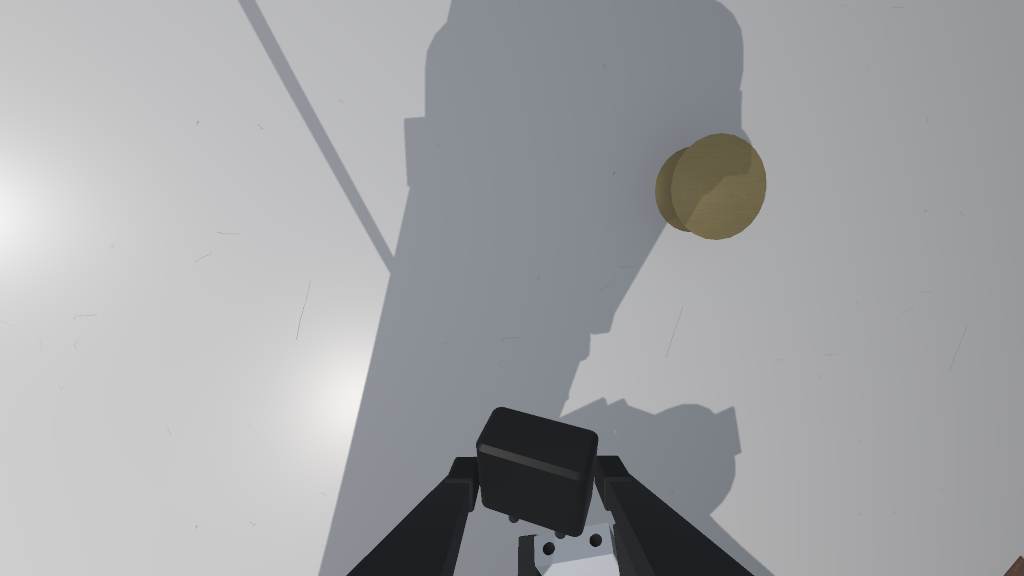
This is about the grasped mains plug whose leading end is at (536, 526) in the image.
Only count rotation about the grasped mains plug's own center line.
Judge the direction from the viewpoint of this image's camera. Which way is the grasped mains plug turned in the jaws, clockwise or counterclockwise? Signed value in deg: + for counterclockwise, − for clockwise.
-20
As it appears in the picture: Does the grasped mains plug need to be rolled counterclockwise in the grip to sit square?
Yes
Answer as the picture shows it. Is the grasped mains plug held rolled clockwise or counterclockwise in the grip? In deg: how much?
20° clockwise
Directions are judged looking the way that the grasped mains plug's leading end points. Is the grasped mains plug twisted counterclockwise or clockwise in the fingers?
Clockwise
